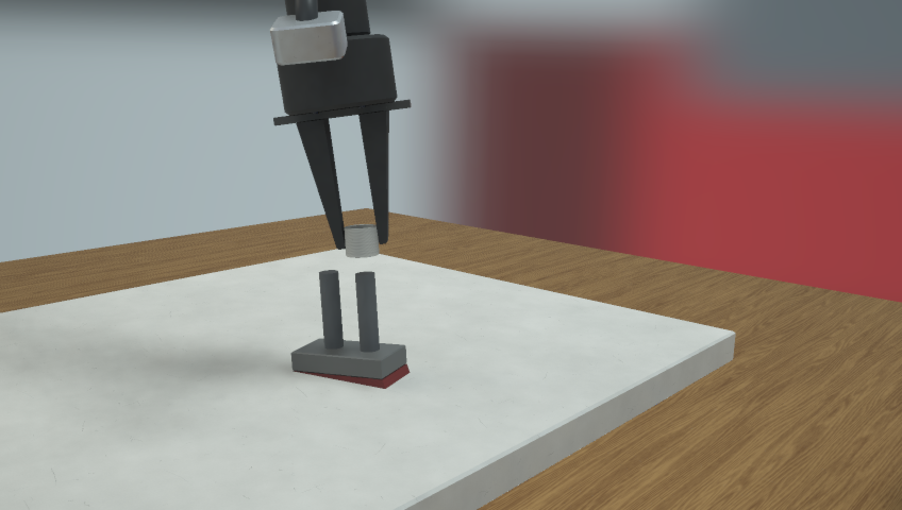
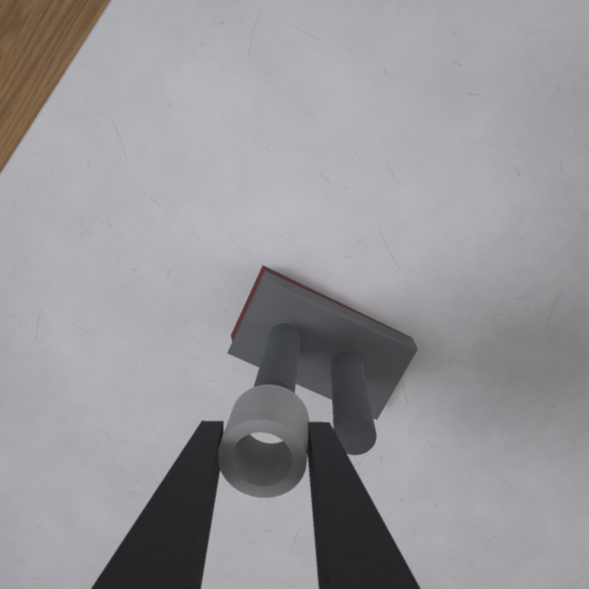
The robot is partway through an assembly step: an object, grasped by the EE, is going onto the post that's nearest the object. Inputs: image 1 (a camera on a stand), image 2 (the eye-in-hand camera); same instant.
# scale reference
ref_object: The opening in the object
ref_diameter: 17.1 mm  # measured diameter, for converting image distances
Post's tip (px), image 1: [364, 273]
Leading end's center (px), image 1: [362, 254]
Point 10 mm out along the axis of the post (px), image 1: [364, 260]
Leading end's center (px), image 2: [270, 419]
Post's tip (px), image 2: [272, 400]
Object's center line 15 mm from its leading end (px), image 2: [264, 446]
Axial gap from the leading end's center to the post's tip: 14.6 mm
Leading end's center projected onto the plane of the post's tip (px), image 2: [274, 398]
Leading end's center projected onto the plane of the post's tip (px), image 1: [363, 273]

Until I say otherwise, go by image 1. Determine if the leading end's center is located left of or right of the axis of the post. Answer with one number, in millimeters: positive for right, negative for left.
-0.8

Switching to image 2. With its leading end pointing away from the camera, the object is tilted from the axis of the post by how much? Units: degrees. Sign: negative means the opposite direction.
0

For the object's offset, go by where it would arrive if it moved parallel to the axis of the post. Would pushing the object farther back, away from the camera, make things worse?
No
